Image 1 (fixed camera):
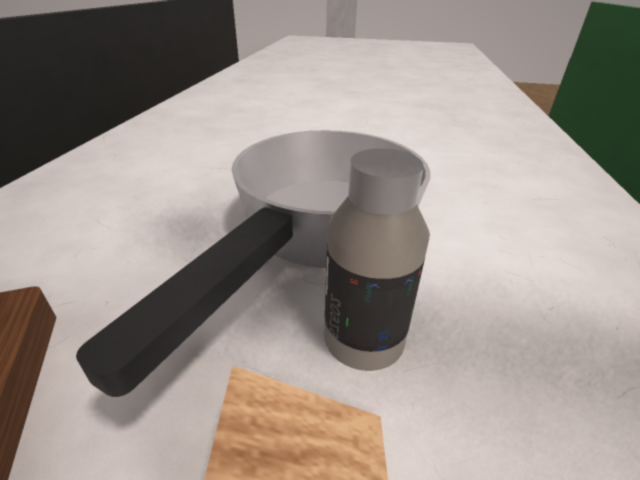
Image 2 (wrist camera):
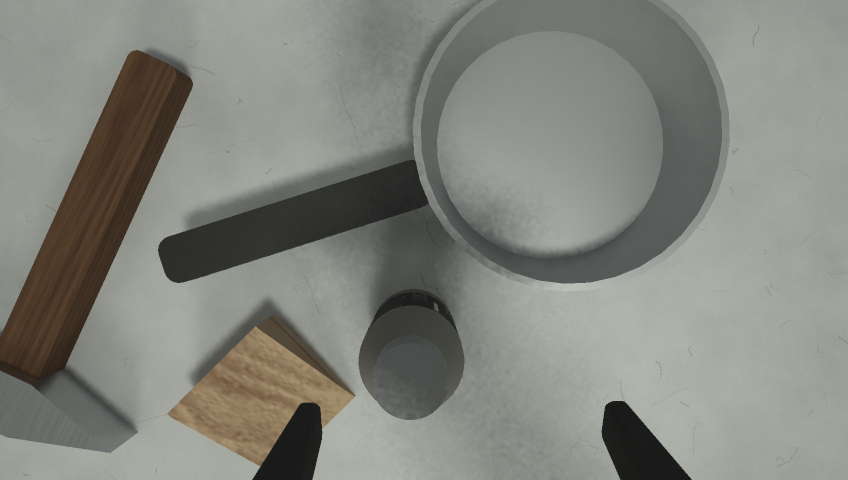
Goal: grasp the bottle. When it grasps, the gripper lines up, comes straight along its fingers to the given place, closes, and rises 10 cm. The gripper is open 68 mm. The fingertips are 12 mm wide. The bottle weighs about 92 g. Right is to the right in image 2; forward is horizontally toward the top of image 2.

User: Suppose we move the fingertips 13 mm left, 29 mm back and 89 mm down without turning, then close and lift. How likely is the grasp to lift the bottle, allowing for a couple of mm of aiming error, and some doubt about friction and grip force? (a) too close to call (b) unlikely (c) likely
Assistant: b
